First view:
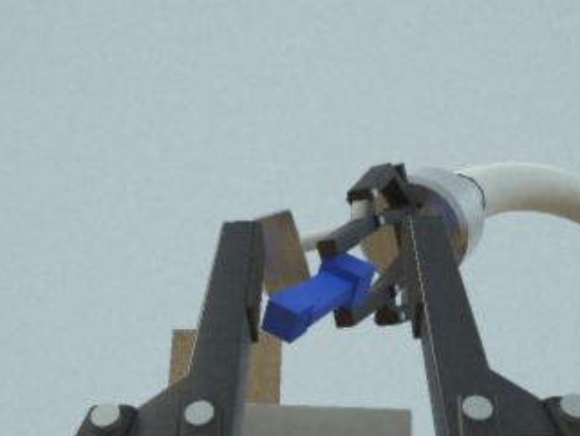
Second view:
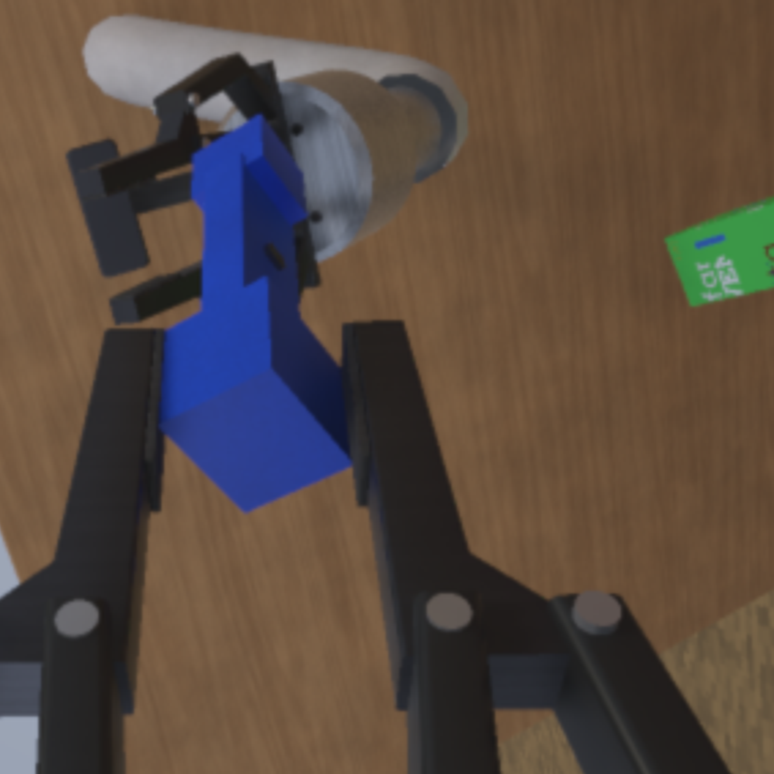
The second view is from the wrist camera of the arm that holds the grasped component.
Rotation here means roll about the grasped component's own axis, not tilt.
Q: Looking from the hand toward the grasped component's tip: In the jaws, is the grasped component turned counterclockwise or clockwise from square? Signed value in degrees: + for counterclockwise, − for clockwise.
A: 32
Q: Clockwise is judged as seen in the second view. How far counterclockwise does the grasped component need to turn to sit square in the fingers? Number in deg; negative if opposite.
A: -32
